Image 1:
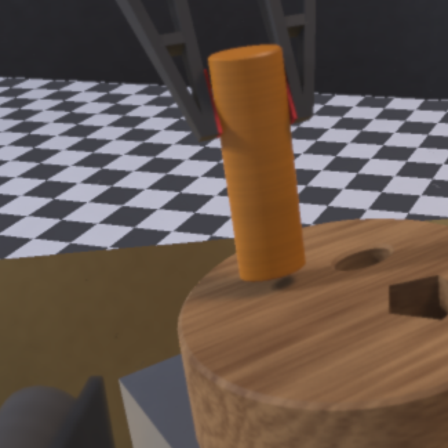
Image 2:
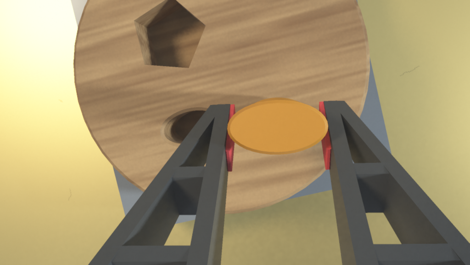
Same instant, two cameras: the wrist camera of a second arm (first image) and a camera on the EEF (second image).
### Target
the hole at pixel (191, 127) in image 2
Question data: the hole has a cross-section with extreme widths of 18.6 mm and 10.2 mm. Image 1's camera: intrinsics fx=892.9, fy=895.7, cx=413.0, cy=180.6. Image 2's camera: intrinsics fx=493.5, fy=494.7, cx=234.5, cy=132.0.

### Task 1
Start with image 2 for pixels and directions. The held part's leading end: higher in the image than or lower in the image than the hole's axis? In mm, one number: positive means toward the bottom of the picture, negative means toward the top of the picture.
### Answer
-4.5
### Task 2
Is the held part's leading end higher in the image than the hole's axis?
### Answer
Yes
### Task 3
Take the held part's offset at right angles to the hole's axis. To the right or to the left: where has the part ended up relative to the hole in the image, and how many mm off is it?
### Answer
To the right, 27.2 mm
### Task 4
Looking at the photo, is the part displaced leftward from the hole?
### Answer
No
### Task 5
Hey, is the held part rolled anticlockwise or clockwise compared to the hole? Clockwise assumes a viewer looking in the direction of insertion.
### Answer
Clockwise
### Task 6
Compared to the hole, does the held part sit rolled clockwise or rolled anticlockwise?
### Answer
Clockwise
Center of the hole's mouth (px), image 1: (362, 256)
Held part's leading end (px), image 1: (273, 271)
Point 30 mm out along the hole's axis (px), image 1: (355, 160)
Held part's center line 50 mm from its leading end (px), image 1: (250, 94)
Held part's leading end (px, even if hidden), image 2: (276, 113)
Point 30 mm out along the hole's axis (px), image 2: (171, 134)
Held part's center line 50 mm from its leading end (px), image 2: (277, 123)
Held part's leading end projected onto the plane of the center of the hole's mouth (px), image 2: (276, 113)
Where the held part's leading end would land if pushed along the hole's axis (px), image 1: (275, 286)
